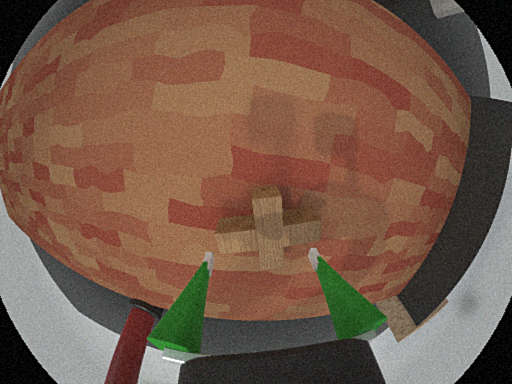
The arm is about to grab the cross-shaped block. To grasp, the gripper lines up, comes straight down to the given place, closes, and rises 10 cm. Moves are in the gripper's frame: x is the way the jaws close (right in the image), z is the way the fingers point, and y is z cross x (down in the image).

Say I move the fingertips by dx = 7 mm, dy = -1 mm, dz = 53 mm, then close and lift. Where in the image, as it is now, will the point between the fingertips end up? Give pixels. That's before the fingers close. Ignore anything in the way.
(264, 218)

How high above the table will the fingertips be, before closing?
36 mm

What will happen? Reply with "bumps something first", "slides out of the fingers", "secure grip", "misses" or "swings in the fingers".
misses

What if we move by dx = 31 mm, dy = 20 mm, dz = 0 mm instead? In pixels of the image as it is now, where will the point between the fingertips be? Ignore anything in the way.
(298, 270)

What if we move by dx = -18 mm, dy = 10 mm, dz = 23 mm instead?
(239, 246)
